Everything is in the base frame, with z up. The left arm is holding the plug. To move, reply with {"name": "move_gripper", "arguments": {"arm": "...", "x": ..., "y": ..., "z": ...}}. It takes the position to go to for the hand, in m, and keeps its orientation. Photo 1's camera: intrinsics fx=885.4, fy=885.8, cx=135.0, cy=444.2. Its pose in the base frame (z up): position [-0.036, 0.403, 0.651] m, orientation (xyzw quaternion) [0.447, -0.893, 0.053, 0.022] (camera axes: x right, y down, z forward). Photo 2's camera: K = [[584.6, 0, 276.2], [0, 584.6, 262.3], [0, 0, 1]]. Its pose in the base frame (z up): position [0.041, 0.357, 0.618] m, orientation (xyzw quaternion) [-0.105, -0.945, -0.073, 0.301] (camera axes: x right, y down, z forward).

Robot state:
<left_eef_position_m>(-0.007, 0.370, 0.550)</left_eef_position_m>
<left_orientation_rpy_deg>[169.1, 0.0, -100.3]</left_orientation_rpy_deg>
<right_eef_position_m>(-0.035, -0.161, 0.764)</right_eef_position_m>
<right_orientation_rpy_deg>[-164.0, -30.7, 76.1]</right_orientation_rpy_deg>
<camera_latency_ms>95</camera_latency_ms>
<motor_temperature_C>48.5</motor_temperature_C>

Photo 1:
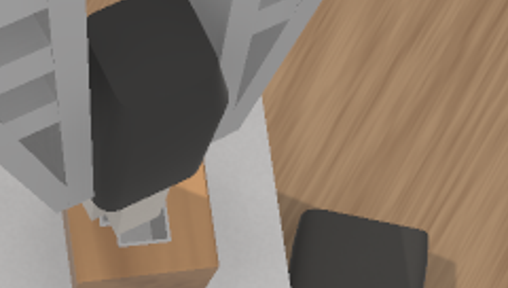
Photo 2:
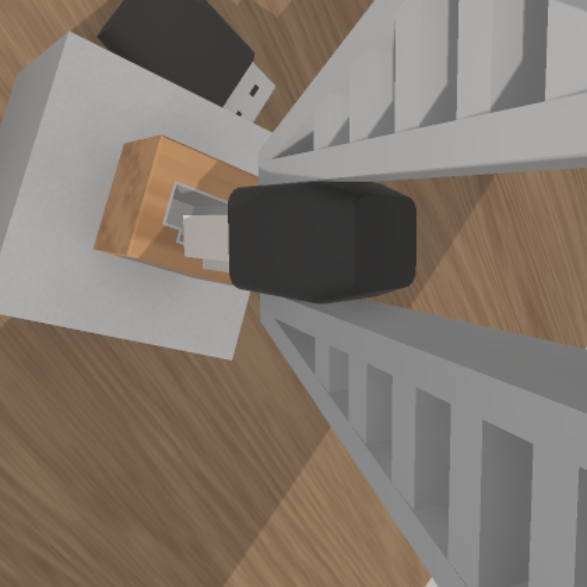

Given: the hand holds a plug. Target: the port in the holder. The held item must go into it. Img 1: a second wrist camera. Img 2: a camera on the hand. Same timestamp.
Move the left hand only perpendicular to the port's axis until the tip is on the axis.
{"name": "move_gripper", "arguments": {"arm": "left", "x": -0.009, "y": 0.367, "z": 0.550}}
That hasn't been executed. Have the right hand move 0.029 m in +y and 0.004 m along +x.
{"name": "move_gripper", "arguments": {"arm": "right", "x": -0.031, "y": -0.132, "z": 0.764}}
